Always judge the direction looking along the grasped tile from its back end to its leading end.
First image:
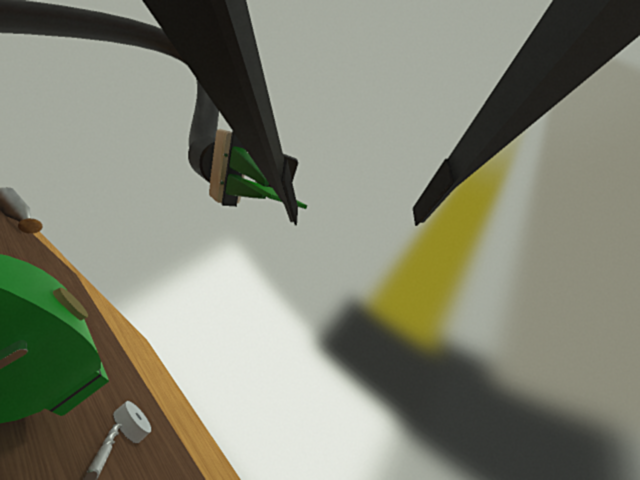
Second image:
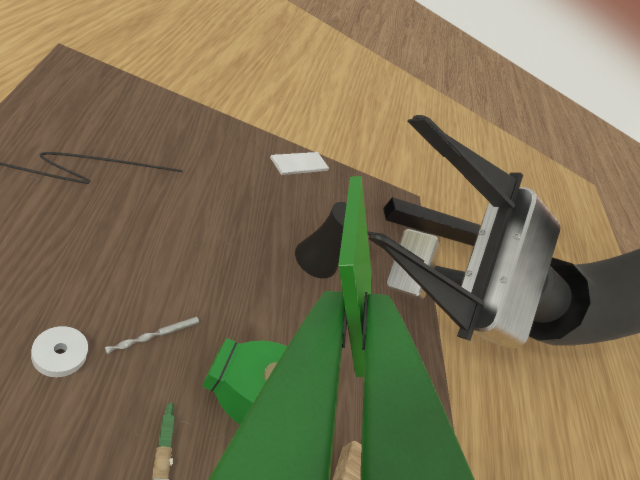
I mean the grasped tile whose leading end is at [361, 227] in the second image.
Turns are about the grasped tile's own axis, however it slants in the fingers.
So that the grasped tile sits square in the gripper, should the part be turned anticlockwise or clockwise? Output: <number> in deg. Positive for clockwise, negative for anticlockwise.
9
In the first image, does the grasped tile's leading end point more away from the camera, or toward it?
Toward
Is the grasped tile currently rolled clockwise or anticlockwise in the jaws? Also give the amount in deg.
Anticlockwise, 9°
